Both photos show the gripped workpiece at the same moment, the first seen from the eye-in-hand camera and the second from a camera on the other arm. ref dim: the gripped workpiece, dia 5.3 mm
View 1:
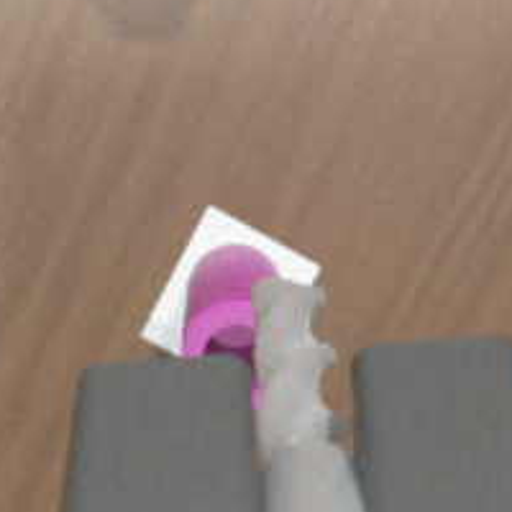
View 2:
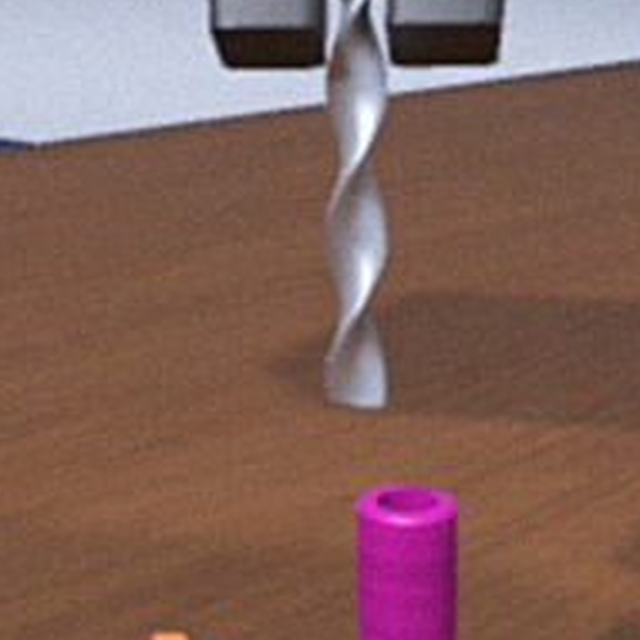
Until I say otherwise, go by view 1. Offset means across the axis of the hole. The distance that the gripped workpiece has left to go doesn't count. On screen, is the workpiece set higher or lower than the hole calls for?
higher
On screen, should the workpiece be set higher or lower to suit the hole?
lower
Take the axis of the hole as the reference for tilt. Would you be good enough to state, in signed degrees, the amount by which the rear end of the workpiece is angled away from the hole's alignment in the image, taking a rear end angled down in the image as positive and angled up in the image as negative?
+4°
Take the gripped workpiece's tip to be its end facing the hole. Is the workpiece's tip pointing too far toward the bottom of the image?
No
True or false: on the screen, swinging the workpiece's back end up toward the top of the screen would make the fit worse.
False
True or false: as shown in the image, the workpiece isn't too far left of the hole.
True
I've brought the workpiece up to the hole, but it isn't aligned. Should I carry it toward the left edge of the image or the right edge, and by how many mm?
The left edge, 3.7 mm
